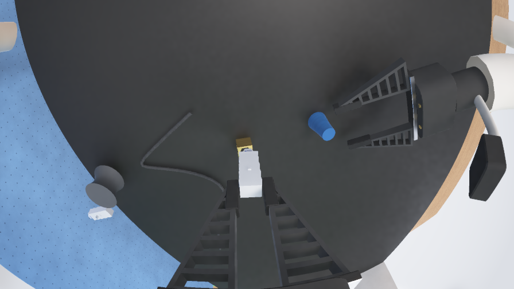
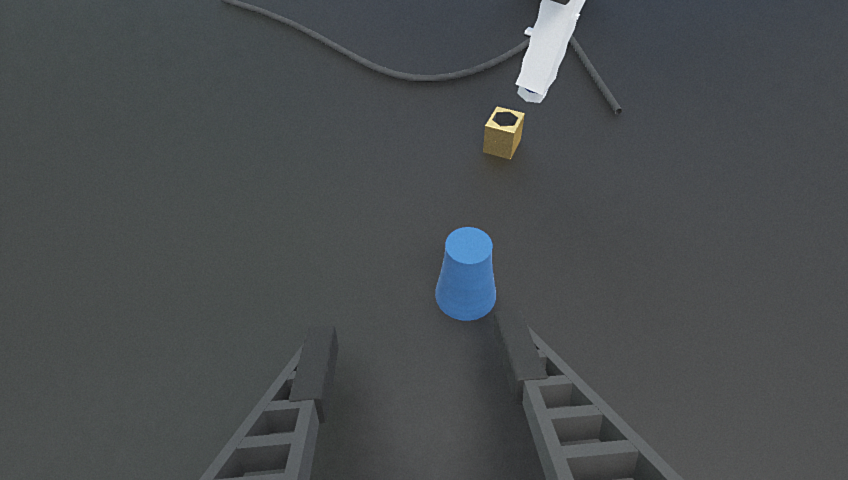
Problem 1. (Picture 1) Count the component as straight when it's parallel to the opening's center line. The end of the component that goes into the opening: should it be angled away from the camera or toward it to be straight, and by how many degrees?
Toward the camera, 8°
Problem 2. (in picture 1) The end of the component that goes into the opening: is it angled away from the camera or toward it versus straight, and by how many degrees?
Away from the camera, 8°
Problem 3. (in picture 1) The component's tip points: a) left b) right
b
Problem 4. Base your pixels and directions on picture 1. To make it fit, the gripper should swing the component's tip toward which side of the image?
Left
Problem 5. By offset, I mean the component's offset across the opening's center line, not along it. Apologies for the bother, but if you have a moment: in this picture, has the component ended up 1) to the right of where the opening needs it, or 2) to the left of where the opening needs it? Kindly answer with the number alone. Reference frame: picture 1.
1
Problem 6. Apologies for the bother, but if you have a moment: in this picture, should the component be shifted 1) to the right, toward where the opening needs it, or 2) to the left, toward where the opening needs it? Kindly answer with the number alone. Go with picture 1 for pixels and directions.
2
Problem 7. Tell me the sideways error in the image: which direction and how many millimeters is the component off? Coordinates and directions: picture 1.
Right, 3 mm
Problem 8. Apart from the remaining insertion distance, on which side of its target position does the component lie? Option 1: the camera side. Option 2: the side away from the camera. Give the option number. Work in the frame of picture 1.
1
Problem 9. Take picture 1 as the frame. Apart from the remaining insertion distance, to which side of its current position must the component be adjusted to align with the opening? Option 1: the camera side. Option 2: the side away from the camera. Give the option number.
2
